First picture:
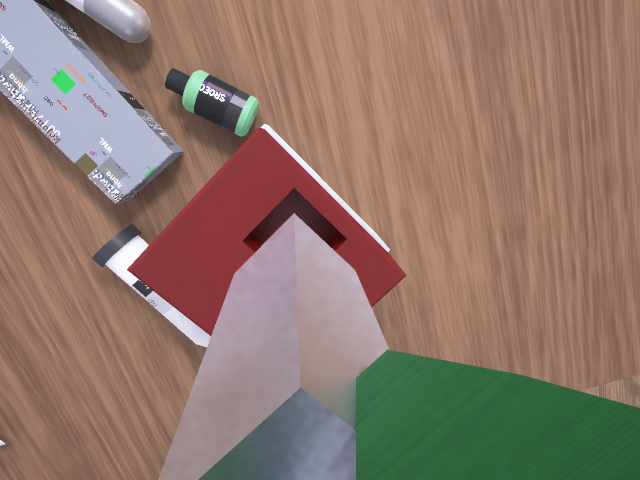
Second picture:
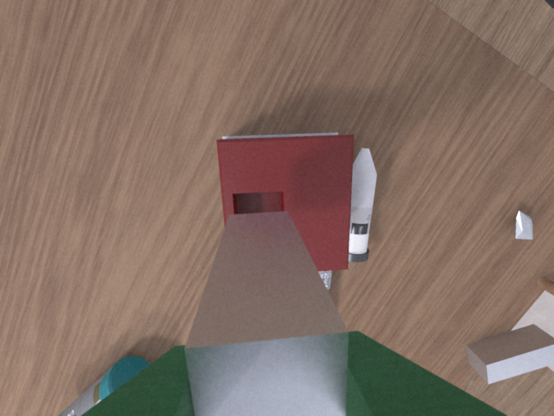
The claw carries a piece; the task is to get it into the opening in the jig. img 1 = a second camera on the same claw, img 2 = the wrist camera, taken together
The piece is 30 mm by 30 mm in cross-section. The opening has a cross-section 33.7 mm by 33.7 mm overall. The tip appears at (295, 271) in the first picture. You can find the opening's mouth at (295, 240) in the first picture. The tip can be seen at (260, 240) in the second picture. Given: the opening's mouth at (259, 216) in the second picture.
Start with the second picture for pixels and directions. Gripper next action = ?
It's lined up and straight, so guide it straight in.
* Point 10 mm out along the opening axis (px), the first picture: (295, 246)
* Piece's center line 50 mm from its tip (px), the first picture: (297, 355)
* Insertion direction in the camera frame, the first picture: [-0.07, -0.27, 0.96]
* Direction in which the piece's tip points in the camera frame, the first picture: [-0.07, -0.30, 0.95]
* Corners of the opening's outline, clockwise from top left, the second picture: (232, 193), (283, 191), (284, 238), (236, 241)
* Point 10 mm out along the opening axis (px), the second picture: (259, 221)
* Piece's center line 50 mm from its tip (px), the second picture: (264, 295)
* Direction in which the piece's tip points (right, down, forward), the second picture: [-0.09, -0.25, 0.97]
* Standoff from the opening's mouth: 40.7 mm
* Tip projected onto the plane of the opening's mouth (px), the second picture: (260, 217)
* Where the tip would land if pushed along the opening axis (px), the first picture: (294, 240)
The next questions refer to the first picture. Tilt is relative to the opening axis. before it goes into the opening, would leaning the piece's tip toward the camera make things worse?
yes
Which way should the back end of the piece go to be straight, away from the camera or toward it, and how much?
Toward the camera, 2 degrees.
